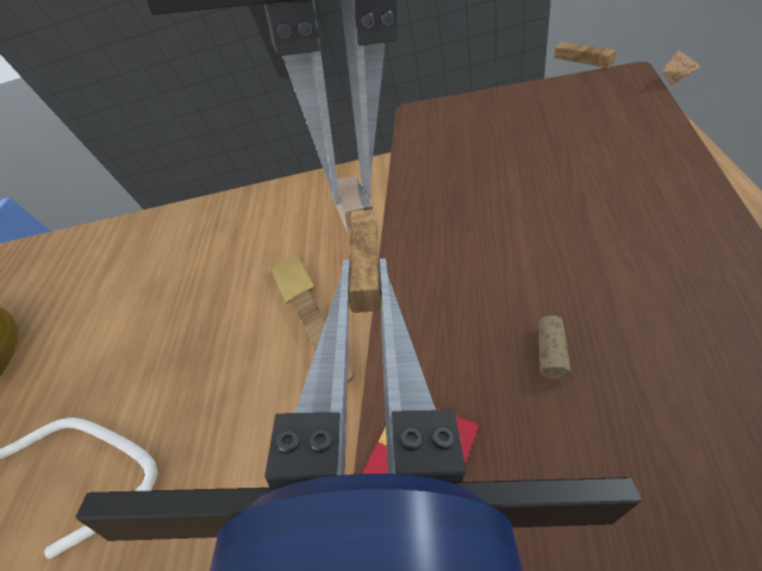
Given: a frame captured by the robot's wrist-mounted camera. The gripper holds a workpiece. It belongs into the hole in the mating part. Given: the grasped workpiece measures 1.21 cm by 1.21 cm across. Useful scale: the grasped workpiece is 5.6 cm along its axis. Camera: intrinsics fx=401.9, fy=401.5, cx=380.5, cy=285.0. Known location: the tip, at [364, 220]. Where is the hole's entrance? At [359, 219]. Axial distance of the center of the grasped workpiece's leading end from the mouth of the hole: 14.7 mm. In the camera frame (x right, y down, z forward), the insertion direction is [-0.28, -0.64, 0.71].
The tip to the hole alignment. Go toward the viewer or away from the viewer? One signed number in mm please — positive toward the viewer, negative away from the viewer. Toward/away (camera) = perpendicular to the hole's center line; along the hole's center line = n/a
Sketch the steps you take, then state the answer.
Tip at [364, 220], hole at [359, 219]
Gap along the axis ≈ 14.7 mm
Pushed straight in, it lands at [356, 205]
Its miss has a component of 13.7 px toward the viewer
Scale that way ≈ 1.6 px/mm
Offset = 13.7 / 1.6 = 8.6 mm
Answer: -8.6

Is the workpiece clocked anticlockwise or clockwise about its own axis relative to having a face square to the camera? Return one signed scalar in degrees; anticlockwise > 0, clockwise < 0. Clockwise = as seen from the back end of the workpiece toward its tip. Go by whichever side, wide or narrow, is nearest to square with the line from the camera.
5

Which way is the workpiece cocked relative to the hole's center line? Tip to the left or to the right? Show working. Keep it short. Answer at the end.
Tip at [364, 220]
50 mm back along its center line: [364, 291]
If it were straight, that would be at [395, 286]
The difference has a component of 29.7 px to the left
At about 2.49 px/mm, that's 29.7 / 2.49 = 11.9 mm
Its back end leans asin(11.9 / 50) = 14° that way, so its tip points to the right
Answer: Right

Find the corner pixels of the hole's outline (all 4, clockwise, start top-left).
[347, 212], [370, 207], [371, 227], [349, 231]

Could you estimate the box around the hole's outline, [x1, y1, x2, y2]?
[347, 207, 371, 231]

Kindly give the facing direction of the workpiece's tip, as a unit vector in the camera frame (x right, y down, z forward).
[-0.04, -0.68, 0.73]

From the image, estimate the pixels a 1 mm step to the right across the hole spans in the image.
1.9

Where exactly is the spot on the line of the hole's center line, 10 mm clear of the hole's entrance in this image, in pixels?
[364, 230]

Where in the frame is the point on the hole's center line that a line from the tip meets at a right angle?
[366, 235]

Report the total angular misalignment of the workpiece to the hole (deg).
14°
